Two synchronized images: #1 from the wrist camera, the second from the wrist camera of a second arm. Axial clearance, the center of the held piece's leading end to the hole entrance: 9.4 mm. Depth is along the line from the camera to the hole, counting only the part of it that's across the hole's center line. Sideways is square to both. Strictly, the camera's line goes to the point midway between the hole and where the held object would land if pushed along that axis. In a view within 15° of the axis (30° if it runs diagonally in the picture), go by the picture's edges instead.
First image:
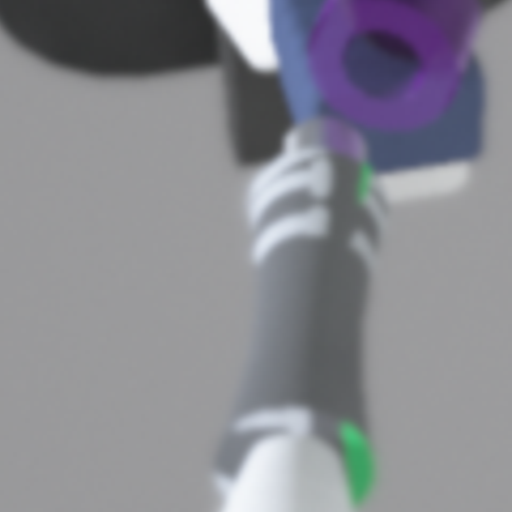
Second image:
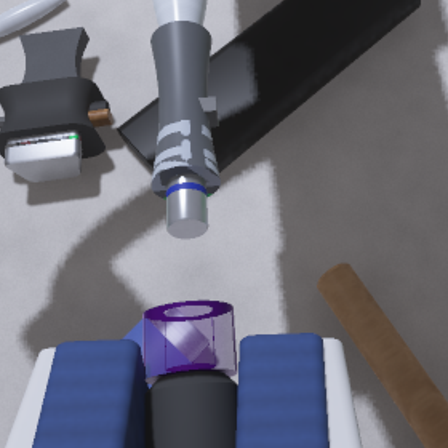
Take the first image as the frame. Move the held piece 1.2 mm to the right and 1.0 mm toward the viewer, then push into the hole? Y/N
No. Tilt the held piece's back end 10 degrees to the left and 5 degrees away from the viewer, pivoting on its leading end. Then make that move, and push it straight in.

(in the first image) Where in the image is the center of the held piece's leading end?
(325, 147)

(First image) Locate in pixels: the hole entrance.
(382, 66)

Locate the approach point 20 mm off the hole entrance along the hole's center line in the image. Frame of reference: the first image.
(305, 242)

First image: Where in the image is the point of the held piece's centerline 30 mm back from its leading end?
(295, 465)

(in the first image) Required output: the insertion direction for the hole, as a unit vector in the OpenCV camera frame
[0.17, -0.60, 0.78]

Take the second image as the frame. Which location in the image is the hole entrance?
(188, 311)

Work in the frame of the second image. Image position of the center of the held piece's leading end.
(187, 229)

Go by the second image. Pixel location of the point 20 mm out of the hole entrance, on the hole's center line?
(181, 153)

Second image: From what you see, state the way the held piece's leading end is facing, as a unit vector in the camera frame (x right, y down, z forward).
[0.12, 0.78, -0.62]

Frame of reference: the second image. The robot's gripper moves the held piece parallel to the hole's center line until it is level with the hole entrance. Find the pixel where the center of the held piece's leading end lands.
(191, 308)

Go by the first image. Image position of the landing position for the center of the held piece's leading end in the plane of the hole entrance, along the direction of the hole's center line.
(360, 69)

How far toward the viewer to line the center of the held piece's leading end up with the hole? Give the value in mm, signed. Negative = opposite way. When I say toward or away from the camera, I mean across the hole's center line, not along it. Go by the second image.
-1.5
